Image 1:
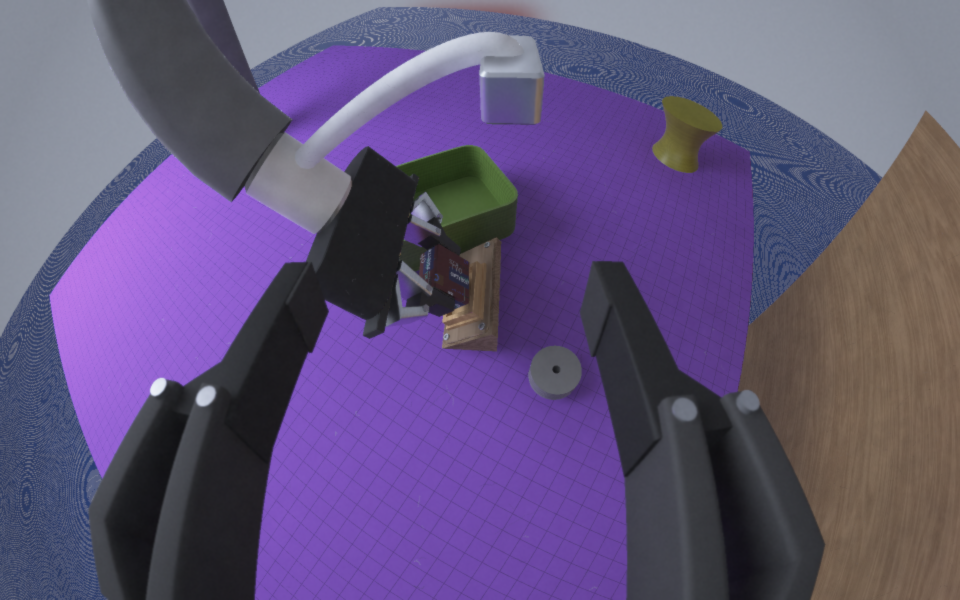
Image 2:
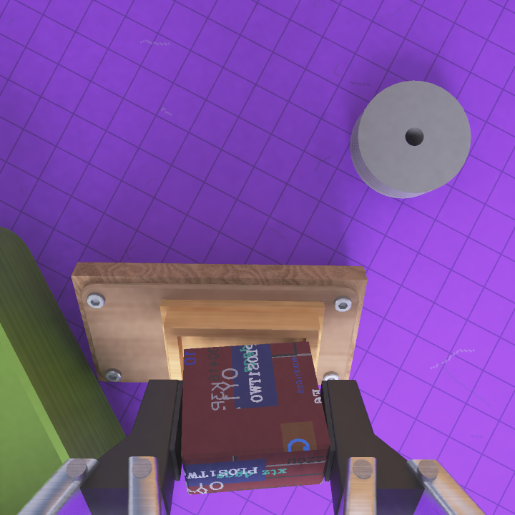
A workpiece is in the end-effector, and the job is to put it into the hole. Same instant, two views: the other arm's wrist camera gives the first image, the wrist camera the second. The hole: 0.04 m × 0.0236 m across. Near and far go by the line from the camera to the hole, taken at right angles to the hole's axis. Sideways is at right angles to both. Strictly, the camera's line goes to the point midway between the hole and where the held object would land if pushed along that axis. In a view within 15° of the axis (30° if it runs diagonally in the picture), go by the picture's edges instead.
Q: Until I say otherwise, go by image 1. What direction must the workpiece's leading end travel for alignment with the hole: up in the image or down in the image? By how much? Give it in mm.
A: down, 3.2 mm
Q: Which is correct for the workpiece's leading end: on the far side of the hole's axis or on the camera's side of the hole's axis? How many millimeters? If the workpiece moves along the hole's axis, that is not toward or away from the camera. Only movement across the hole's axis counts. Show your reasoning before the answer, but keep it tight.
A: Image 1: leading end at [460, 286], hole at [459, 291]
Image 2: leading end at [246, 364], hole at [241, 363]
Let g be the gap along the axis, d the offset away from image 1's camera, and s the offset downward in image 1
s ≈ -3.2 mm
In image 1 it looks 1.4 mm out along the axis: 0.8 g + 0.6 d = 1.4
In image 2 it looks 1.5 mm across the axis (right is positive): -0.66 d + 0.75 s = 1.5
Solving: g = 6.2 mm, d = -5.9 mm
Answer: camera's side, 5.9 mm
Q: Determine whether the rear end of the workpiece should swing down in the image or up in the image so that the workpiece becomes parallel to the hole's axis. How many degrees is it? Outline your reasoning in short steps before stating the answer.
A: Leading end at [460, 286]
30 mm back along its center line: [431, 271]
If it were straight, that would be at [433, 267]
The difference has a component of 4.7 px down in the image
At about 1.38 px/mm, that's 4.7 / 1.38 = 3.4 mm
Its rear end leans asin(3.4 / 30) = 7° that way, so its leading end points up in the image
Answer: up, 7°
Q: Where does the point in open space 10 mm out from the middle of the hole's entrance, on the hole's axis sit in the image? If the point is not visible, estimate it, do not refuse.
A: [451, 285]
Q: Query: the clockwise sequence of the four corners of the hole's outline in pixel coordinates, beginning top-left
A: [451, 275], [472, 266], [469, 308], [446, 316]
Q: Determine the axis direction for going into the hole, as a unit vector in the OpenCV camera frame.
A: [0.63, 0.44, 0.65]
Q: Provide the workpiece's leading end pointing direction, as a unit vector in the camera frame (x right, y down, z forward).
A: [0.68, 0.34, 0.65]
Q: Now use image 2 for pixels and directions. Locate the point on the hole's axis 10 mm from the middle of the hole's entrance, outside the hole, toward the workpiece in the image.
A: [241, 388]
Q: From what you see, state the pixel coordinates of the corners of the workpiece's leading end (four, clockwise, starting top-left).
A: [186, 348], [305, 341], [301, 378], [191, 386]
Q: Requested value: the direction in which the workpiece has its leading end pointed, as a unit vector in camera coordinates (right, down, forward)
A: [-0.08, -0.64, 0.76]
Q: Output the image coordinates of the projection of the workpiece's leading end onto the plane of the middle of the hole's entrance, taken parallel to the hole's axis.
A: [247, 349]
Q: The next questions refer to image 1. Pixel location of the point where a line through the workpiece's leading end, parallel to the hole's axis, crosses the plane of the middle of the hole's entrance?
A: [465, 290]
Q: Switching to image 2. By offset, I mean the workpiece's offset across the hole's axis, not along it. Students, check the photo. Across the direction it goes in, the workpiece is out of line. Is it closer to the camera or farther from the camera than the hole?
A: Closer
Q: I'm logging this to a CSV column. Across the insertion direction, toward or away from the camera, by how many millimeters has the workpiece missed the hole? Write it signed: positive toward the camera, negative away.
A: 6.5
